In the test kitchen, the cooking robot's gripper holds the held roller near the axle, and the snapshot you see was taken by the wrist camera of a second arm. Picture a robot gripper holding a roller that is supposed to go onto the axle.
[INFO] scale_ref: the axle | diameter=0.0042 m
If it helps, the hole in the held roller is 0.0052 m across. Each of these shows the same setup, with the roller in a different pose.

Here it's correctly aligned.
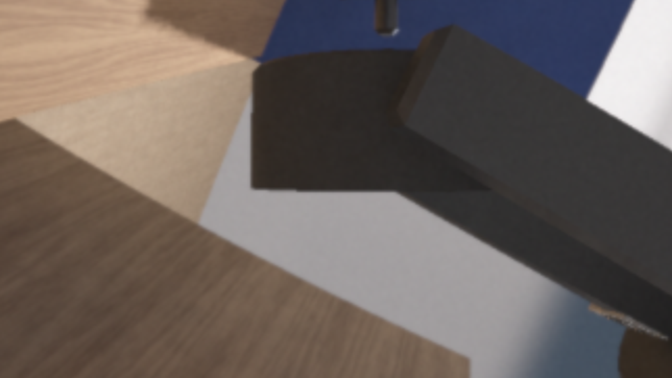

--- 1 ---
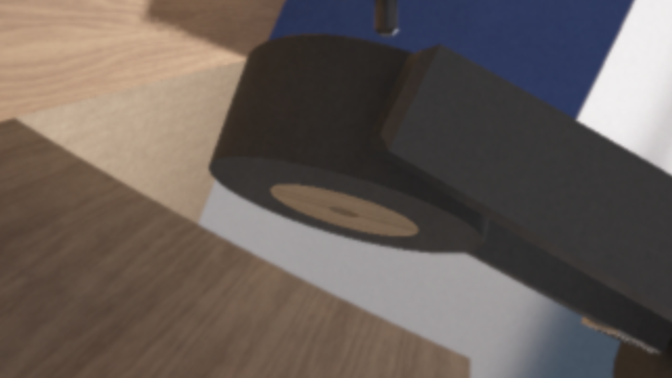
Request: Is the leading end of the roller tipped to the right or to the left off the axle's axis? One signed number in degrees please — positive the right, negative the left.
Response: 15

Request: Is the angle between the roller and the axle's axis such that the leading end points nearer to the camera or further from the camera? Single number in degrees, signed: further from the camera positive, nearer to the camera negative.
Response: 16

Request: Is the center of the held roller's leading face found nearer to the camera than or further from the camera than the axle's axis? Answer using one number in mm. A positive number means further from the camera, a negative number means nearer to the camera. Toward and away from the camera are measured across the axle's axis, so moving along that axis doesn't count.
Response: -0.5

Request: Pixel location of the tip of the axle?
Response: [386, 34]

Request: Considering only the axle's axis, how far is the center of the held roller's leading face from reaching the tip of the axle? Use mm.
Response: 11.7 mm

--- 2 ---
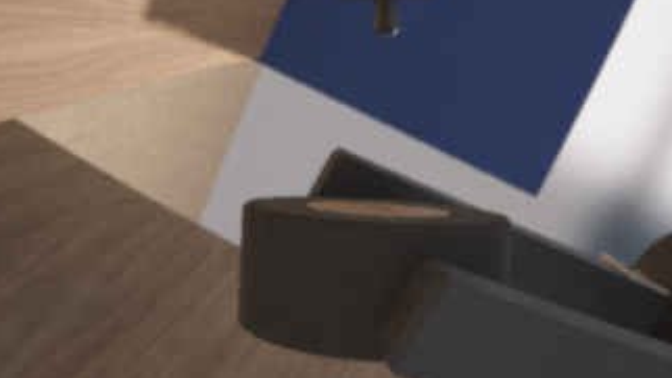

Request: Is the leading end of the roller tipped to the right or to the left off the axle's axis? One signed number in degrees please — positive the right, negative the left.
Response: 4

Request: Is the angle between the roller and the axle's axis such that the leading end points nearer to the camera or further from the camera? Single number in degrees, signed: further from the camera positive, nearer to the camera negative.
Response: -2

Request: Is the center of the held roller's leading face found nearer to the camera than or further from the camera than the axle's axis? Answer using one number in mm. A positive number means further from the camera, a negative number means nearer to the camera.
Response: 0.6

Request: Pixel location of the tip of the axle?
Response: [386, 34]

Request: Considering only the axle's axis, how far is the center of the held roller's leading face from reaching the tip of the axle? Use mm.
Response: 30.5 mm

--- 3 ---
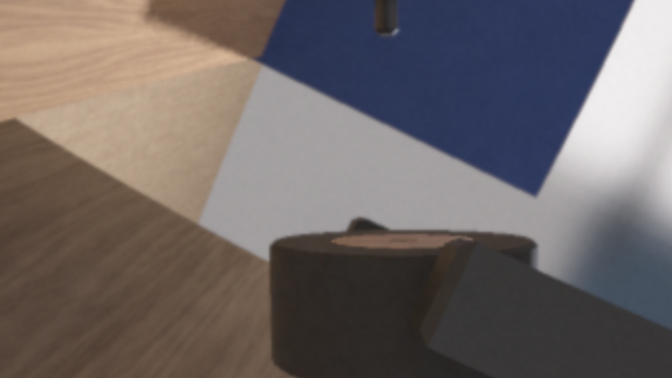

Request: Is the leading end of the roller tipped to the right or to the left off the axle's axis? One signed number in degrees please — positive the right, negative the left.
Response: 0

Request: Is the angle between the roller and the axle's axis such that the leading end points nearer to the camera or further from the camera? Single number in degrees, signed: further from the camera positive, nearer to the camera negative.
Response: 0

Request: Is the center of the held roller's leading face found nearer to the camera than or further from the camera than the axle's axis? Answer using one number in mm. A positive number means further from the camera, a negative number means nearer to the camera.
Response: 1.1

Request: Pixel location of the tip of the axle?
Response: [386, 34]

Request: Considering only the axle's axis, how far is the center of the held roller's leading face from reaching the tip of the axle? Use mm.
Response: 36.1 mm

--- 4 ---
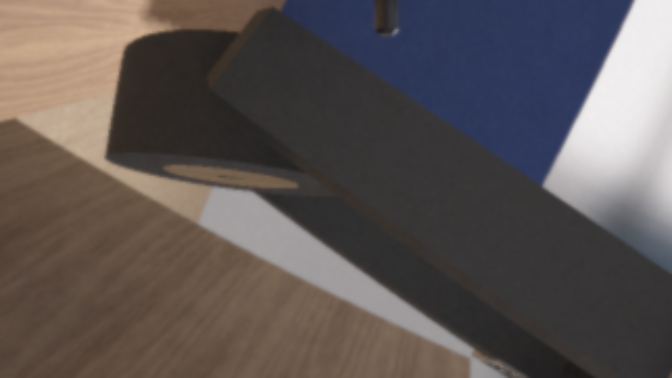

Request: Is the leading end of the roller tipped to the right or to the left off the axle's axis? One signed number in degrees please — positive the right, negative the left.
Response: 6

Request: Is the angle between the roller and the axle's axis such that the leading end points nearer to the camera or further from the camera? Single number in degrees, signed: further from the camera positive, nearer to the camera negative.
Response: 7

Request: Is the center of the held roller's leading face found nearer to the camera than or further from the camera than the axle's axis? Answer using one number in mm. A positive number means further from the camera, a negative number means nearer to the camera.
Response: 9.8

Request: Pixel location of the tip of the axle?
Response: [386, 34]

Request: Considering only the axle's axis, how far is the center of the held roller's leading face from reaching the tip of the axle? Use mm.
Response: 5.1 mm

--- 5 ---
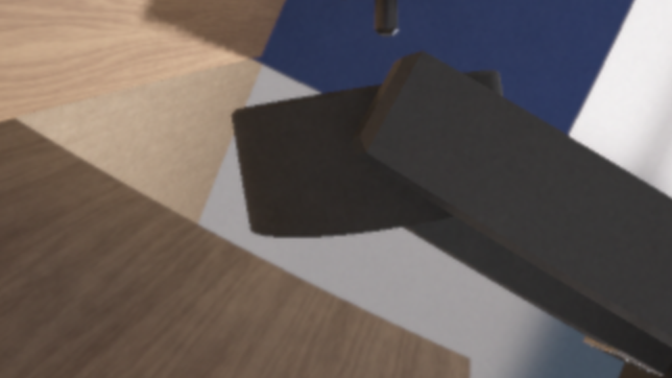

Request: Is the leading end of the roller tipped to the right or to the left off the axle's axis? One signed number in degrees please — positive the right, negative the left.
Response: -9

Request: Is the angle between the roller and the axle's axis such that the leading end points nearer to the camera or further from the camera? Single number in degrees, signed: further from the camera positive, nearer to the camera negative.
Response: -6

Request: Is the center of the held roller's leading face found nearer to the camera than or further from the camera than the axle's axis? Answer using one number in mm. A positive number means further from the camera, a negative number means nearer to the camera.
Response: -1.2

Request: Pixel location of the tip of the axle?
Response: [386, 34]

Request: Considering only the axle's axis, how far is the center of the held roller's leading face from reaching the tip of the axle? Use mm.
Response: 9.9 mm

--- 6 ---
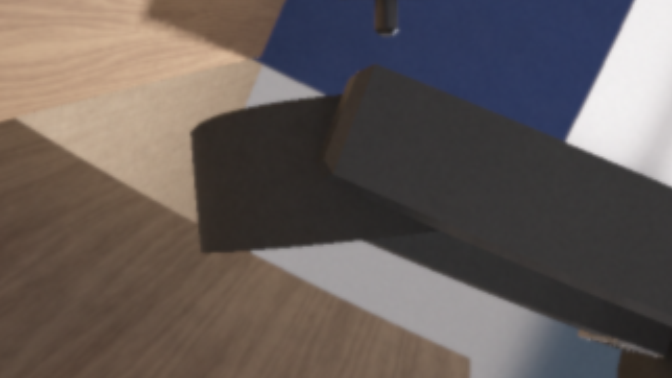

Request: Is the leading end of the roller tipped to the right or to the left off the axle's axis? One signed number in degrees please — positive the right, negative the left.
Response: -6

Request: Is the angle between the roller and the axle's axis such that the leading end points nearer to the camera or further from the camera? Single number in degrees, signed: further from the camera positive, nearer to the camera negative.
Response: 4

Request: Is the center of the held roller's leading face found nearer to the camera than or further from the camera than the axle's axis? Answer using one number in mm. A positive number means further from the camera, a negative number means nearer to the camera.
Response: -1.8

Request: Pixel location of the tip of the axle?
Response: [386, 34]

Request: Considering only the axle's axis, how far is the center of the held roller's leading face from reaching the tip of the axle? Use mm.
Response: 15.1 mm

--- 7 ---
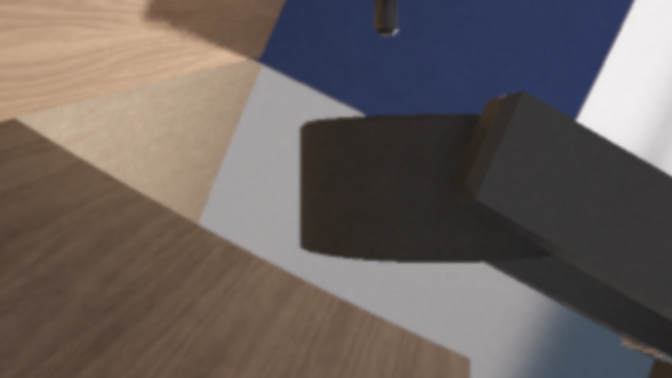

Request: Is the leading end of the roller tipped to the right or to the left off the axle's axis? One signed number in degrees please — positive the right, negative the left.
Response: 0

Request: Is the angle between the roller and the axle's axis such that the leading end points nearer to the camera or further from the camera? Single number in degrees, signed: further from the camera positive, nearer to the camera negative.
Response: 0

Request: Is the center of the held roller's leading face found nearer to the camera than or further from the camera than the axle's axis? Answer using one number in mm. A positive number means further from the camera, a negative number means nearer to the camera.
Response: -2.6

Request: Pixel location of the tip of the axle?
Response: [386, 34]

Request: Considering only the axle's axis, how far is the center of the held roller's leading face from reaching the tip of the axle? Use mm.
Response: 16.1 mm
